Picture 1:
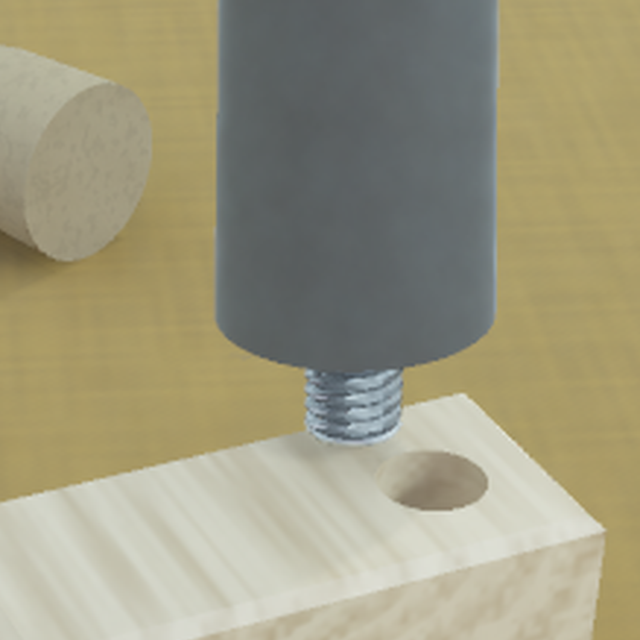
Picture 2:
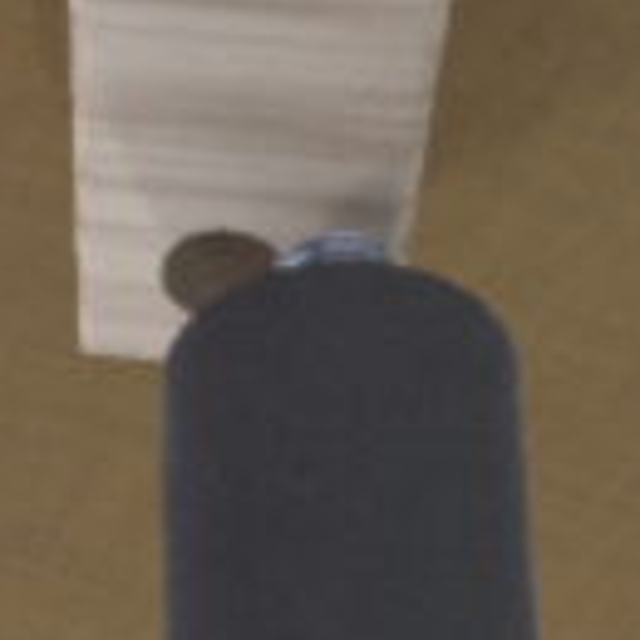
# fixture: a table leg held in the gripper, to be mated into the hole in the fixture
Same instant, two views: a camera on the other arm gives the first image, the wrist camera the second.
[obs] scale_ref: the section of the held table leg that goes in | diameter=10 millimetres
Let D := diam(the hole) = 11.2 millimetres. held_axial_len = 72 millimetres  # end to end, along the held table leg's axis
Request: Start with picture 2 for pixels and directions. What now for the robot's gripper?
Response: Swing the table leg's tail end 5° to the left, pivoting on its leading end. Shift the table leg 8.8 mm to the left and 4.5 mm away from the viewer. Then guide it straight in.
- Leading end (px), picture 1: (353, 426)
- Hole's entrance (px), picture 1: (431, 480)
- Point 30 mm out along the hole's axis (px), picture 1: (455, 203)
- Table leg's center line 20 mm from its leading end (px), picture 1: (355, 239)
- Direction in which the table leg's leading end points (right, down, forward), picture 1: [0.04, 0.83, 0.56]
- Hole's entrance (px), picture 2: (225, 278)
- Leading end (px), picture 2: (333, 270)
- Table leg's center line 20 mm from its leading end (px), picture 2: (341, 461)
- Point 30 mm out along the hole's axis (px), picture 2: (186, 564)
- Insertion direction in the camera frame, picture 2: [0.12, -0.80, 0.59]
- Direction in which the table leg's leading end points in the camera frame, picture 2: [0.03, -0.80, 0.60]
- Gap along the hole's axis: 2.2 mm
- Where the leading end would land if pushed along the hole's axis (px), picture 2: (335, 251)
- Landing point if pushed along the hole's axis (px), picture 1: (352, 445)
